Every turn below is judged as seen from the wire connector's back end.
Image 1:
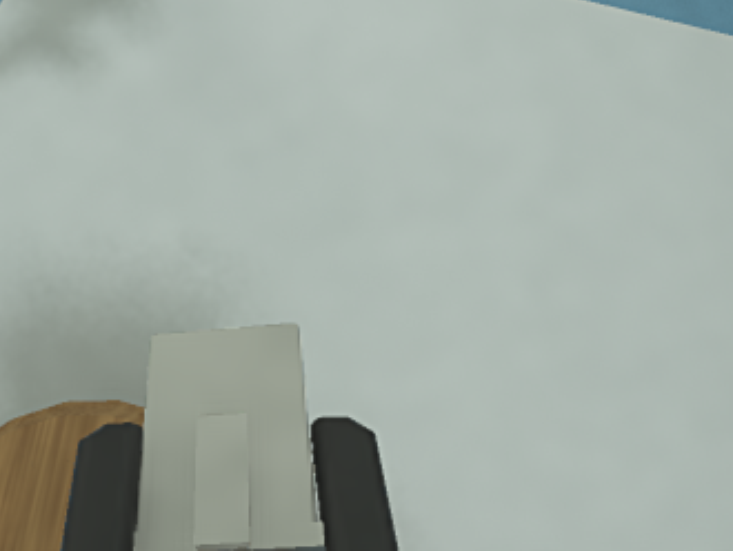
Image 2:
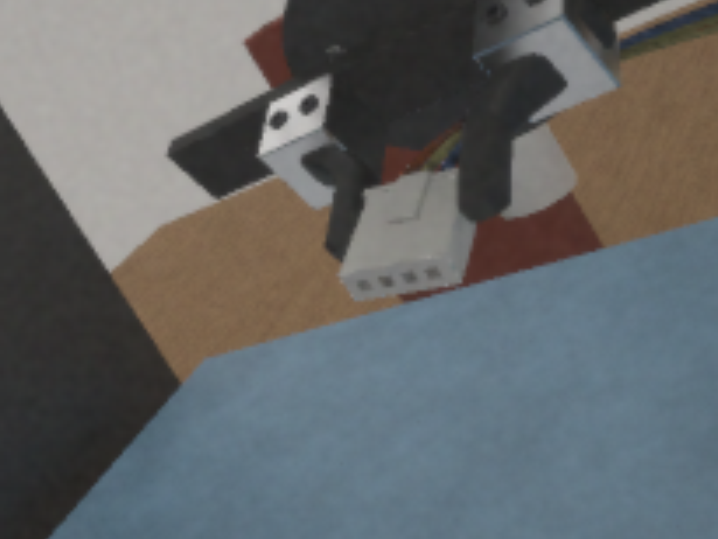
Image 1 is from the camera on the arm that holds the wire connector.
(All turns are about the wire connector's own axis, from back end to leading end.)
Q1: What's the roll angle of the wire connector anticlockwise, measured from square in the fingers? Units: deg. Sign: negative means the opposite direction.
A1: 8.4
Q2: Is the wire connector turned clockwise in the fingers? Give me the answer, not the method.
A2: no
